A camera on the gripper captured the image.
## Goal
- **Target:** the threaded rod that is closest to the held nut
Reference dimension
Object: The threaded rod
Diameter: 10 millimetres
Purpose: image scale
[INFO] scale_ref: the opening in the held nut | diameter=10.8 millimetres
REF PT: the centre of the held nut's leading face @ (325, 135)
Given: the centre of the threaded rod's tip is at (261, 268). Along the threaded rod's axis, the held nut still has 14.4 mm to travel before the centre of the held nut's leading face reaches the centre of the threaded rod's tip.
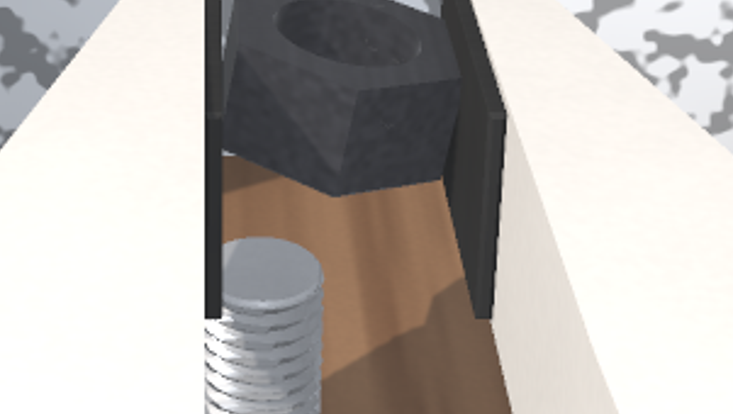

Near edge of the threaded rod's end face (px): (259, 303)
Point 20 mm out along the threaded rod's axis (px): (264, 38)

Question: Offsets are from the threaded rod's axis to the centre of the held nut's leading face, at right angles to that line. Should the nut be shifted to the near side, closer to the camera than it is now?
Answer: No

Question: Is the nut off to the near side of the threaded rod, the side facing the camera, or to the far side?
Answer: near
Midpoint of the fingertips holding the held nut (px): (329, 55)
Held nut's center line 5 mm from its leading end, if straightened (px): (326, 74)
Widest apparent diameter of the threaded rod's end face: 122 px
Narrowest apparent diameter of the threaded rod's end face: 68 px

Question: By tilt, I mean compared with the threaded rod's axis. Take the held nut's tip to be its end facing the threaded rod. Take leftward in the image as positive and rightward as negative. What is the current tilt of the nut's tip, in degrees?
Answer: 10°

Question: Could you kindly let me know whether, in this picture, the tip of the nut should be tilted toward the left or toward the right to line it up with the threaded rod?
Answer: The tip should be tilted toward the right.
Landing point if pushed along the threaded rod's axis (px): (320, 301)
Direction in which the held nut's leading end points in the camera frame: [-0.17, 0.92, 0.36]

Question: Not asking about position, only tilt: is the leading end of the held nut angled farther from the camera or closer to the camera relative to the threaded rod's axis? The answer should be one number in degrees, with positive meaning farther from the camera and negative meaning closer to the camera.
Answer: -1
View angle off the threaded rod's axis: 57°
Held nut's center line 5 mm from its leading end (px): (338, 74)
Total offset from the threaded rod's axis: 6 mm
